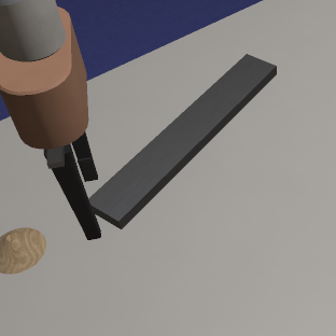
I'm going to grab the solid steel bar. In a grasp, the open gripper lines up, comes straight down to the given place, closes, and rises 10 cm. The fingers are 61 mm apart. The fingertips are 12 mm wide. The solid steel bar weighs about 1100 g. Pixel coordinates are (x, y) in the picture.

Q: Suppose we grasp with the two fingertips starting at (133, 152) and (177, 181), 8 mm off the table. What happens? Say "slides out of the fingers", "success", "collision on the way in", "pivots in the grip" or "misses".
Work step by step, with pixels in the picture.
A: Way in: clear.
The fingers overlap it by 5 mm from their tips.
Width at the pads: 42 mm
Once gripped, the pads press on it about 5° from head-on.
Weight: about 1100 g
Center of mass: (191, 130), 59 mm horizontally from the middle of where it's gripped
That's more twist than the pads can resist.
Answer: pivots in the grip
